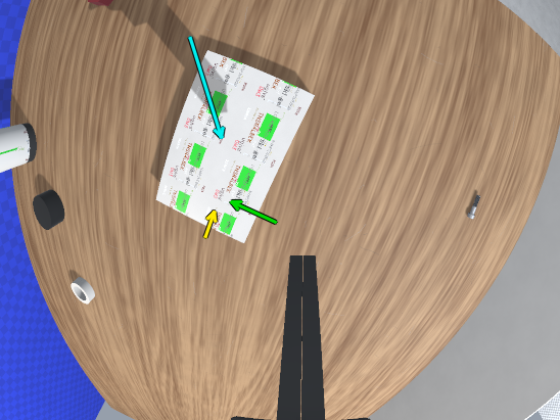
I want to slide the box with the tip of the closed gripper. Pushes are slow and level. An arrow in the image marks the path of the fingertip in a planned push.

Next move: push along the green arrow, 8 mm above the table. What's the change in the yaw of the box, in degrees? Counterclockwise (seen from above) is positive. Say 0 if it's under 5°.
-19

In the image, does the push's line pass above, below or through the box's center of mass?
Below it

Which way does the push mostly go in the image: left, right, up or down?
left

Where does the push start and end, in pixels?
From [275, 222] to [232, 202]
